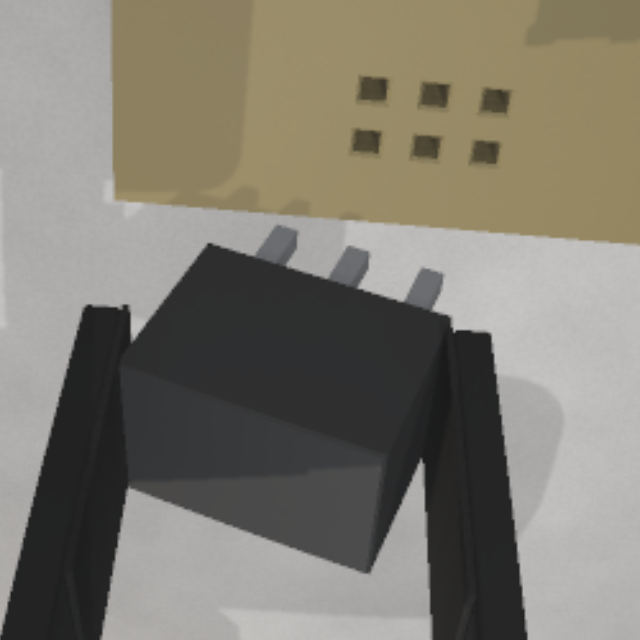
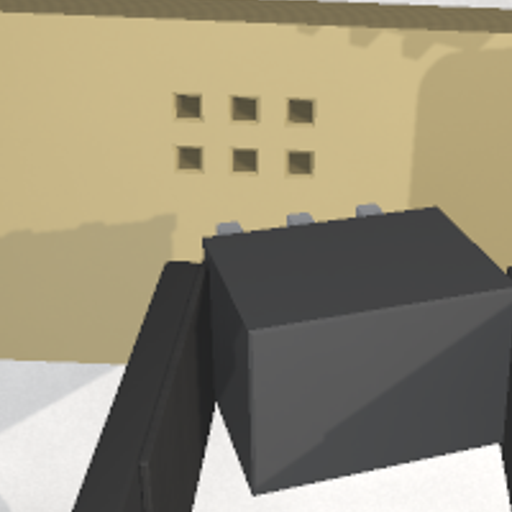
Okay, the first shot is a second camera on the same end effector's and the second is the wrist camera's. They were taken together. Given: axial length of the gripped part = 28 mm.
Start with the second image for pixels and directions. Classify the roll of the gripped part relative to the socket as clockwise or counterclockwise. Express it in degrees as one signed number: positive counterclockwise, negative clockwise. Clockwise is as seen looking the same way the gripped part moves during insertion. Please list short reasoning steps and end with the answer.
Across its tip, its midline runs from [217, 266] to [374, 244]
Matched to the socket, that would run from [217, 265] to [374, 245]
So it's rolled about 1° counterclockwise
Answer: +1
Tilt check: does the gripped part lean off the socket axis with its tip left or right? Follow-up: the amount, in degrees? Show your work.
Tip at [297, 255]
20 mm back along its center line: [356, 345]
If it were straight, that would be at [284, 354]
The difference has a component of 69.1 px right
At about 10.42 px/mm, that's 69.1 / 10.42 = 6.6 mm
Its rear end leans asin(6.6 / 20) = 19° that way, so its tip points left
Answer: Left, 19°
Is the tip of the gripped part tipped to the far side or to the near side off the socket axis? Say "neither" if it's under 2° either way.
Far side
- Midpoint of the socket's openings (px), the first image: [431, 123]
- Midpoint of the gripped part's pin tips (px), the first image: [355, 286]
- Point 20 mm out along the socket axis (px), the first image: [440, 213]
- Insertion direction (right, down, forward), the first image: [0.00, -0.60, 0.80]
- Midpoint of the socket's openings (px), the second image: [243, 136]
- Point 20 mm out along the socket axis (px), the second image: [226, 195]
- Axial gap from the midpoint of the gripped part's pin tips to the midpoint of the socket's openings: 34.8 mm
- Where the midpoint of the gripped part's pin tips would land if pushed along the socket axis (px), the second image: [313, 140]
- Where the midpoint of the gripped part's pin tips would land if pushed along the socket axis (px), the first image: [355, 115]
